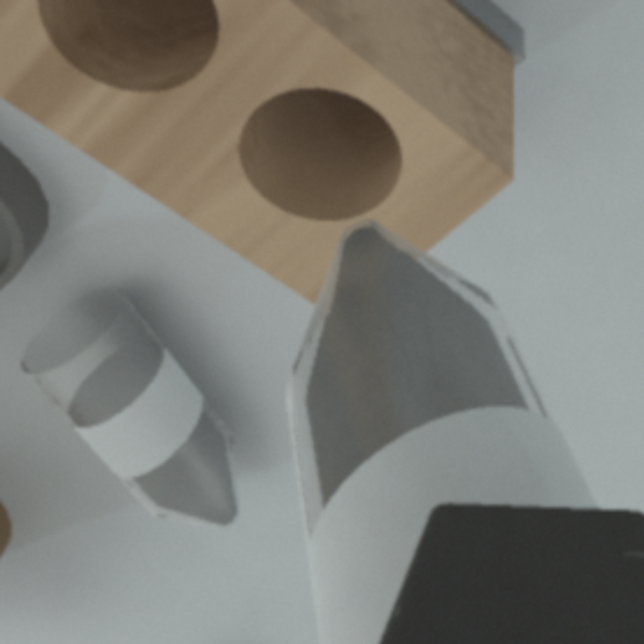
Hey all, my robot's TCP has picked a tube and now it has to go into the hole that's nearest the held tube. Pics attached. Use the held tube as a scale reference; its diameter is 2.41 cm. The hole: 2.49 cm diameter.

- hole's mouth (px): (320, 157)
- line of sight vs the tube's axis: 41 deg
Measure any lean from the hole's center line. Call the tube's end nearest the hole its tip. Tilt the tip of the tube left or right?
Right
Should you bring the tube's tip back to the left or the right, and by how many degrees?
The right, 20°
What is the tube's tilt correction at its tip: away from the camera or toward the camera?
The tip needs 8° toward the camera.
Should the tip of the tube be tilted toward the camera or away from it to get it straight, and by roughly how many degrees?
Toward the camera, 8°
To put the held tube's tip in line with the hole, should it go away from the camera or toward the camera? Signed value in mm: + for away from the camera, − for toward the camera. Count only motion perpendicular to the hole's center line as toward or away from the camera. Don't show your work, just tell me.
+5
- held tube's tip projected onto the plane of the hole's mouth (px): (384, 148)
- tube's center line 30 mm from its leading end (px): (424, 436)
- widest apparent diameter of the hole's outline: 164 px
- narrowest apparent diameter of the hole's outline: 131 px
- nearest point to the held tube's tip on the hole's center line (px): (287, 248)
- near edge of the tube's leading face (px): (367, 219)
